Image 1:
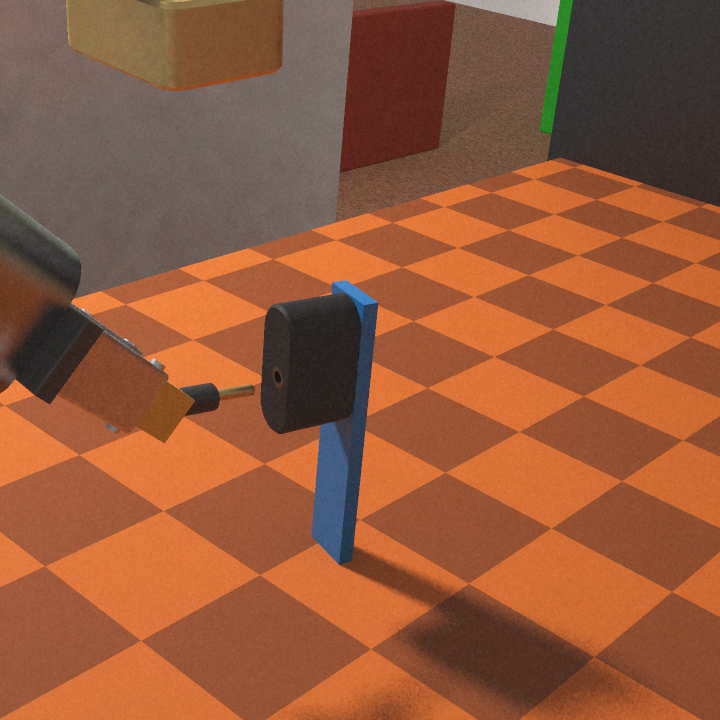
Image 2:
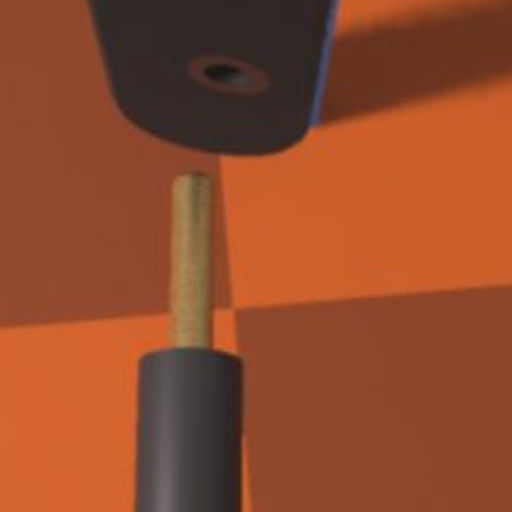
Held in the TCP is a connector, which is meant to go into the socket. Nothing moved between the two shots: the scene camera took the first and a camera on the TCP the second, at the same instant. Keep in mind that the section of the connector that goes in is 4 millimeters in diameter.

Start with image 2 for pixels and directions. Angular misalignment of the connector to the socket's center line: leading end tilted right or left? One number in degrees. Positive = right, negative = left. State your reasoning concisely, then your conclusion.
Leading end at (194, 178)
30 mm back along its center line: (188, 493)
If it were straight, that would be at (134, 493)
The difference has a component of 52.3 px right
At about 11.06 px/mm, that's 52.3 / 11.06 = 4.7 mm
Its rear end leans asin(4.7 / 30) = 9° that way, so its leading end points left
Final answer: -9
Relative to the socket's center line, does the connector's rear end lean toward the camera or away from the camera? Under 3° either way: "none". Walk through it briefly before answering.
If it were straight, the connector would be seen about 73° from end-on
It's seen about 64° from end-on
Its rear end leans 73 - 64 = 9° toward the camera, so its leading end points away from the camera
Final answer: toward
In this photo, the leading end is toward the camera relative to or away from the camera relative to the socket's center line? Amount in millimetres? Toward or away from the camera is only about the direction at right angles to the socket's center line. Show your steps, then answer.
Image 2: leading end at (194, 178), socket at (228, 75)
Image 1: leading end at (252, 389), socket at (277, 377)
Let g be the gap along the axis, d the offset away from image 2's camera, and s the offset to the right in image 2
s ≈ -1.3 mm
In image 2 it looks 9.5 mm out along the axis: 0.93 g + 0.37 d = 9.5
In image 1 it looks 2.3 mm across the axis (down is positive): 0.81 d + 0.59 s = 2.3
Solving: g = 8.7 mm, d = 3.8 mm
Final answer: away, 3.8 mm
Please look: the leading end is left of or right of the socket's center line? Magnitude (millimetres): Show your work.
Leading end at (194, 178), socket at (228, 75)
Gap along the axis ≈ 8.8 mm
Pushed straight in, it lands at (212, 88)
Its miss has a component of 14.1 px left
Scale that way ≈ 10.86 px/mm
Offset = 14.1 / 10.86 = 1.3 mm
Final answer: left, 1.3 mm
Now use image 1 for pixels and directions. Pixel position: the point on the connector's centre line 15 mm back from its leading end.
(218, 395)
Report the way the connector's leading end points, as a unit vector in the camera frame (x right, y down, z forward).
[0.72, -0.12, 0.68]
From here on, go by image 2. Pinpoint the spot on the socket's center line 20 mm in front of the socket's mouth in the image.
(187, 289)
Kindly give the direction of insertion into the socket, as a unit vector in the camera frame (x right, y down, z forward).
[0.18, -0.98, 0.05]
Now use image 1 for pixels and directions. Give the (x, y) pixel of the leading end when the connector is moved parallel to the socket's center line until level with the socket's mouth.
(274, 384)
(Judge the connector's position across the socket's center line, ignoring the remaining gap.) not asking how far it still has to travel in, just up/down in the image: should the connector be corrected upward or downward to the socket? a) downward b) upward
b
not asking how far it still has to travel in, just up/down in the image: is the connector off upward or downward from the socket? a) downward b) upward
a
